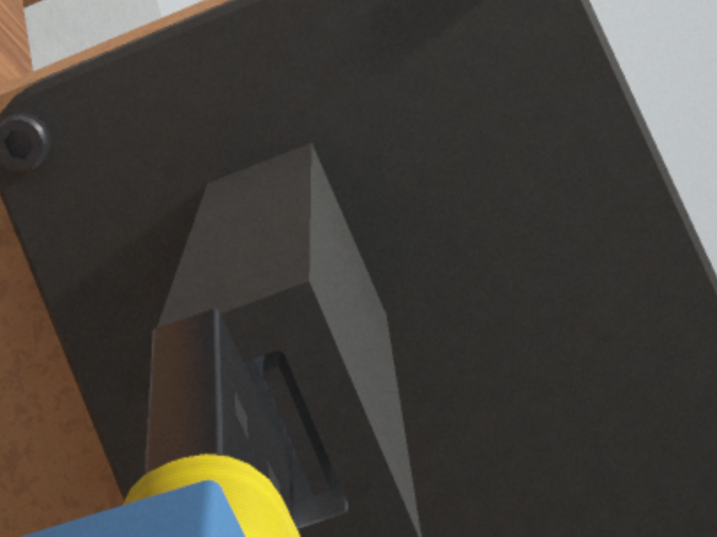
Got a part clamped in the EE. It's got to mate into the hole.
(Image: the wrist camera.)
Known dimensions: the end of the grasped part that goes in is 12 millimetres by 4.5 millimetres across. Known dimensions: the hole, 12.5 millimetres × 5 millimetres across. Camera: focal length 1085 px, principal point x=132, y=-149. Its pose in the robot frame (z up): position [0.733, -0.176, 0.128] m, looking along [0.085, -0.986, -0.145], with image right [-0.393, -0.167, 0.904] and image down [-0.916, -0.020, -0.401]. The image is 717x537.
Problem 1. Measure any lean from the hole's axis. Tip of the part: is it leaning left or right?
Left.
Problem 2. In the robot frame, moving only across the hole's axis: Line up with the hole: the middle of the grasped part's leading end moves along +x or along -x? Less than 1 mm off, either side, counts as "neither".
-x
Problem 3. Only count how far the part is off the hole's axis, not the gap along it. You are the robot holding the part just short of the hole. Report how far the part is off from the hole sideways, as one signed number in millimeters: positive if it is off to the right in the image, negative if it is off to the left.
-5 mm
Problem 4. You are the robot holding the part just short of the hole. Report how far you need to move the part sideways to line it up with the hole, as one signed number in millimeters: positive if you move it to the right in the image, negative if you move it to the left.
+5 mm
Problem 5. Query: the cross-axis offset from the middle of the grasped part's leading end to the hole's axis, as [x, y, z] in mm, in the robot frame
[-9.6, 0.0, -0.1]
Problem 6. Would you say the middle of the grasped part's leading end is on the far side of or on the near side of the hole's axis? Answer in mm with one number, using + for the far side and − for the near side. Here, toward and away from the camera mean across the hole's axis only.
-8
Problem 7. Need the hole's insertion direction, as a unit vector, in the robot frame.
[0.00, -1.00, 0.00]
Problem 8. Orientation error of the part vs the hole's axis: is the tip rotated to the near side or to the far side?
Near side
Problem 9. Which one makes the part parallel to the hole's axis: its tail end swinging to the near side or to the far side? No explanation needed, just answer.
Near side
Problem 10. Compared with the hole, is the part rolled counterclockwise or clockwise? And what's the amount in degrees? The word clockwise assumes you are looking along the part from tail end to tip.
Clockwise, 2°
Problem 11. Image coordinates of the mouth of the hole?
x=284, y=440
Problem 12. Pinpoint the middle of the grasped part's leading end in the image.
x=220, y=391
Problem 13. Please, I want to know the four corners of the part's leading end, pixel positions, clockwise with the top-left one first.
x=151, y=326, x=217, y=304, x=287, y=453, x=223, y=473
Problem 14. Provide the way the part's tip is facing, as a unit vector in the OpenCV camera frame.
[0.06, -0.25, 0.97]
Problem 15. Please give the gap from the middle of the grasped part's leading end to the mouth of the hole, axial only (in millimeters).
12 mm
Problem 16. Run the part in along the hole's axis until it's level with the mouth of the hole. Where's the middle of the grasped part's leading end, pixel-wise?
x=234, y=316
